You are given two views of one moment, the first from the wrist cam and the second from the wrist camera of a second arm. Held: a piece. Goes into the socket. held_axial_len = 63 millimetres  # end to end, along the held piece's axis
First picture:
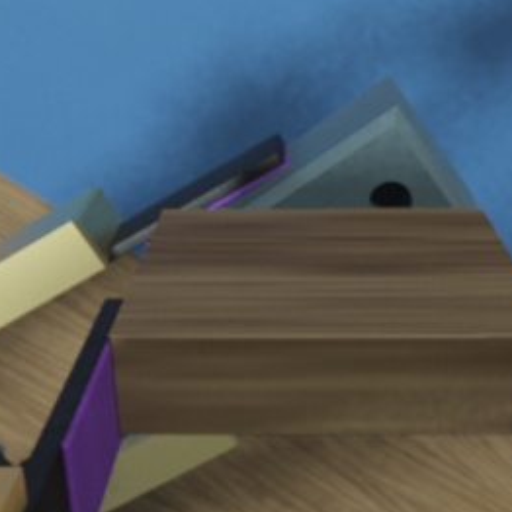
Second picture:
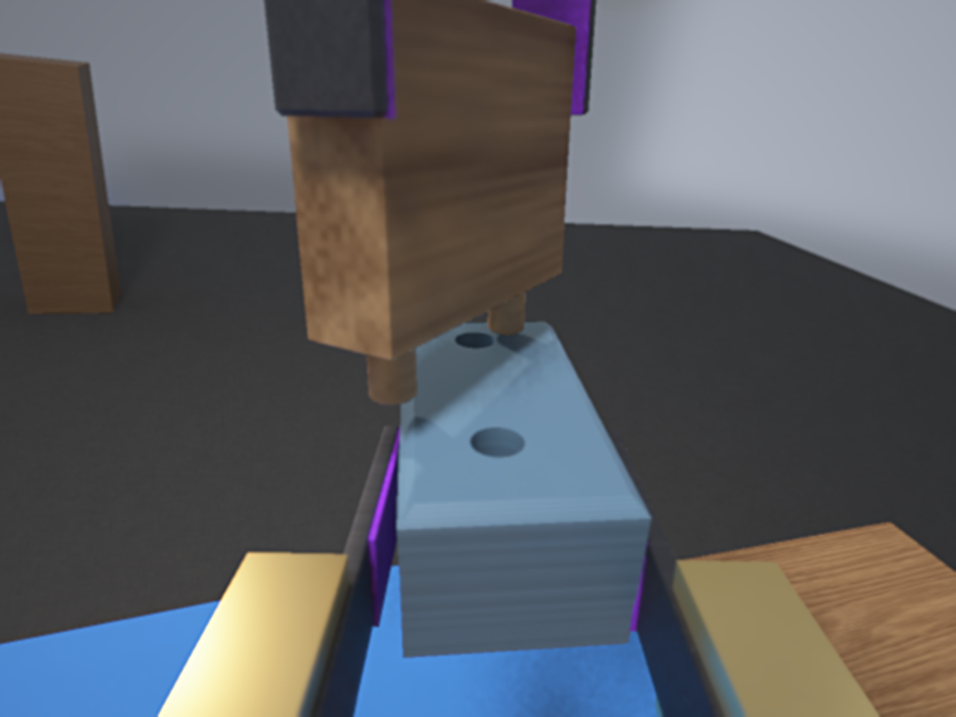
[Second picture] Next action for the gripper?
Tilt the piece's tail end 4 degrees nearer to the camera, pivoting on its leading end. Roll it 36 degrees anticlockwise, as seen from its tail end. Shift the piece 5.5 mm to the right and 5.6 mm nearer to the camera. Then push it straight in.
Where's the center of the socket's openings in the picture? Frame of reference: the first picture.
(311,251)
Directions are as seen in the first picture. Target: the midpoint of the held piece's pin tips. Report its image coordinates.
(320,225)
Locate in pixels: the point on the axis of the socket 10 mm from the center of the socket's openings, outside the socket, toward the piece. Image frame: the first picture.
(310,272)
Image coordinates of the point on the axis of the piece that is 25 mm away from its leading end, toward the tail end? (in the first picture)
(324,274)
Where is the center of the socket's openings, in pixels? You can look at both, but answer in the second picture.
(484,383)
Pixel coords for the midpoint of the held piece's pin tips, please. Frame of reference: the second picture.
(457,358)
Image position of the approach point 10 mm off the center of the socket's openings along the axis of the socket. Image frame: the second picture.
(485,336)
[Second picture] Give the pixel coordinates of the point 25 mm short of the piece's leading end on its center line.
(456,235)
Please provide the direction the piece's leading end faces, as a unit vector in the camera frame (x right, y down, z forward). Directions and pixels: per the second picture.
[-0.01, 0.93, 0.37]
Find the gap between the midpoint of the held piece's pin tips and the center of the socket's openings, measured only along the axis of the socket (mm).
2.6
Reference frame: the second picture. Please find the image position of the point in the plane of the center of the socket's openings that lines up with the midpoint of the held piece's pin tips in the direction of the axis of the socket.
(457,369)
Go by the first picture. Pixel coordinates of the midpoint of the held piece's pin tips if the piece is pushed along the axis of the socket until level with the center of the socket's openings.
(320,220)
